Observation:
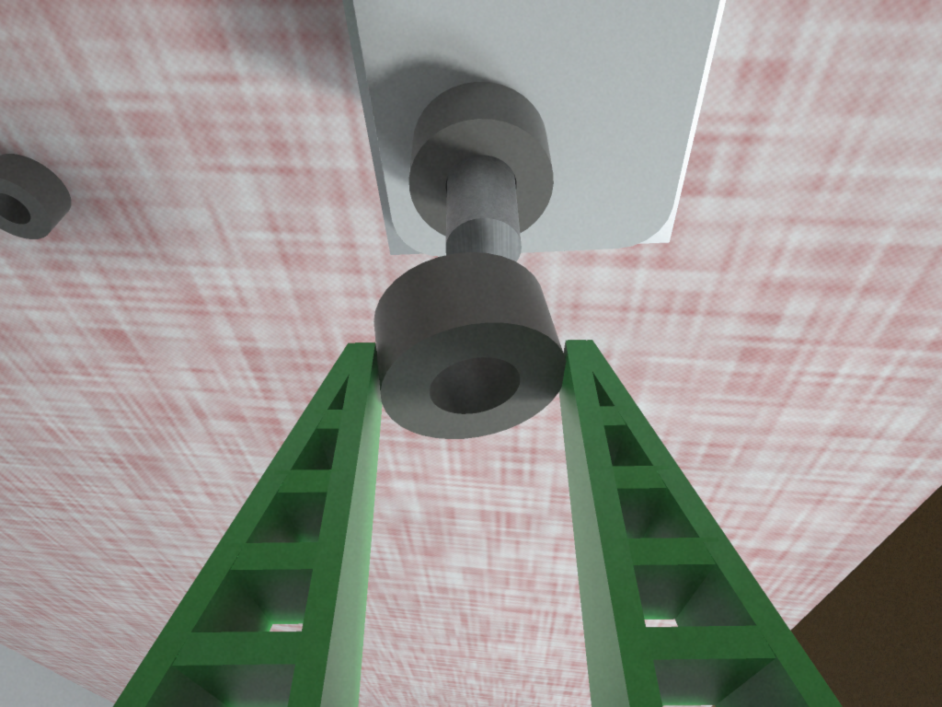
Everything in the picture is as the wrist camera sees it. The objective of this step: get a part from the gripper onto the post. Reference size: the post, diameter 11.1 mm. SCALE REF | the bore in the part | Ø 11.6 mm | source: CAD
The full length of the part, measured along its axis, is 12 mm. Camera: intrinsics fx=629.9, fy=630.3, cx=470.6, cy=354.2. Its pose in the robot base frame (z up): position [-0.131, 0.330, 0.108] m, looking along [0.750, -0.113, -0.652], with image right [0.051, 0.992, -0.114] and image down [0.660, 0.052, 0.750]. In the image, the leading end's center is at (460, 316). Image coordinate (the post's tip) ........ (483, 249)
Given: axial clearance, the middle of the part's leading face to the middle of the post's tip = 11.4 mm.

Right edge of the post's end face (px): (521, 248)
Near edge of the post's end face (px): (483, 218)
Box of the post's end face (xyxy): [445, 218, 521, 277]
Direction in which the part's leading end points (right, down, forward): [-0.17, -0.76, 0.63]
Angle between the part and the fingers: 9 degrees
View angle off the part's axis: 47 degrees
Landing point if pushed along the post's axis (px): (460, 262)
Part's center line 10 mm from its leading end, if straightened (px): (459, 372)

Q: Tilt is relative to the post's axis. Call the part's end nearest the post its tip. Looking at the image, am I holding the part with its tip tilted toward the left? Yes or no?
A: Yes

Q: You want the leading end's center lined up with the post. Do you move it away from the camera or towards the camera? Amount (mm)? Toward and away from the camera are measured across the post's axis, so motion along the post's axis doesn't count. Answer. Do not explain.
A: Towards, 2.5 mm

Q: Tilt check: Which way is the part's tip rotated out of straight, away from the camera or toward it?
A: The tip is rotated 2° toward the camera.

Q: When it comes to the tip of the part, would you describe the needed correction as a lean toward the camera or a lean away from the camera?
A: Away

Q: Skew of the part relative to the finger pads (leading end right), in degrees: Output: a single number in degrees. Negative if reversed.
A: -9

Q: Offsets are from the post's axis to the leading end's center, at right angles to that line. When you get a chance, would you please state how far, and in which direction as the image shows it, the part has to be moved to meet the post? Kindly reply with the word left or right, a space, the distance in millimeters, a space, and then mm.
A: right 3.5 mm

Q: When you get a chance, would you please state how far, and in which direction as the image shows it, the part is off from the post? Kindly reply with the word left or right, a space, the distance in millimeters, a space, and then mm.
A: left 3.5 mm

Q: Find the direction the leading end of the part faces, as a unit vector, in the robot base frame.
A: [-0.04, -0.28, -0.96]

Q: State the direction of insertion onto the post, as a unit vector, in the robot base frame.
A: [0.00, -0.12, -0.99]

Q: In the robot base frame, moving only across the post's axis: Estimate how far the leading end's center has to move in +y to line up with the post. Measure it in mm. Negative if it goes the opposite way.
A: 3.5

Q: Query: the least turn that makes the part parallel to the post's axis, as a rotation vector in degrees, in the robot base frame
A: [9, -2, 0]
